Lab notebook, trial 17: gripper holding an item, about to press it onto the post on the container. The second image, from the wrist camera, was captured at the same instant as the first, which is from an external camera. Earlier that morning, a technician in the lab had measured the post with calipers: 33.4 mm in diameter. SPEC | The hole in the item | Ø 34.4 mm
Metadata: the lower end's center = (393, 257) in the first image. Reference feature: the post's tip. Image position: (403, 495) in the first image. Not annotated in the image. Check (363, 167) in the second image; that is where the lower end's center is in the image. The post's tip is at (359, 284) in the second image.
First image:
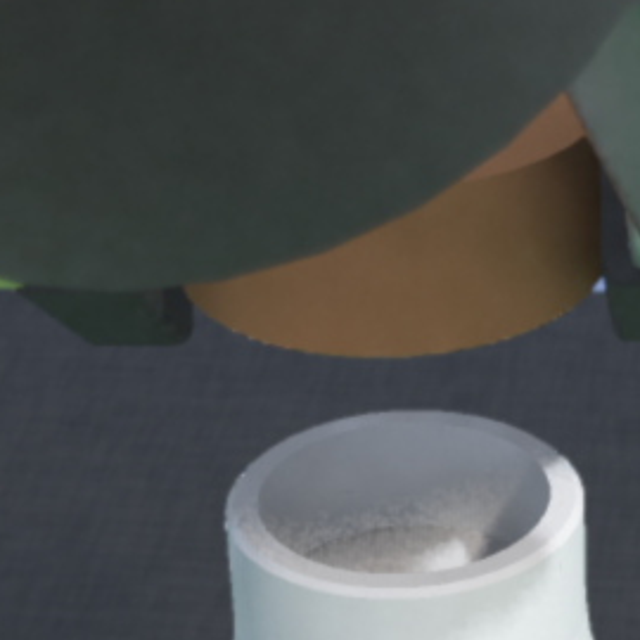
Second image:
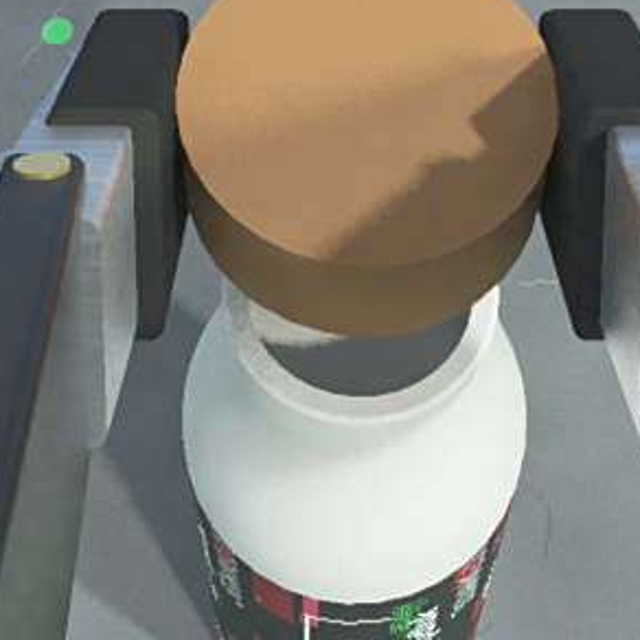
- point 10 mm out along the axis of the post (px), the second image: (361, 245)
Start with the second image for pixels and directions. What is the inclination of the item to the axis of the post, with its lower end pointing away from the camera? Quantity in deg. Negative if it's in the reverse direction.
0
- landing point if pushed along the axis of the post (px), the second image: (358, 265)
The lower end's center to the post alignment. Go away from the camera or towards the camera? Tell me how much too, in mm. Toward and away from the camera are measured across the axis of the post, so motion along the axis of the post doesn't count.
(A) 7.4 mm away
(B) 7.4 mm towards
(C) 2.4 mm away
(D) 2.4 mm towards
D
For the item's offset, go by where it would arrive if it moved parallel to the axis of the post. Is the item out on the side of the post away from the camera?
Yes
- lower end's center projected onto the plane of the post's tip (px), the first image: (404, 481)
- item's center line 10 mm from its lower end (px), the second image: (365, 119)
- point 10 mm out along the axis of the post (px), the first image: (398, 401)
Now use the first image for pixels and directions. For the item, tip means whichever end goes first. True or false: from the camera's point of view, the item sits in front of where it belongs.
False
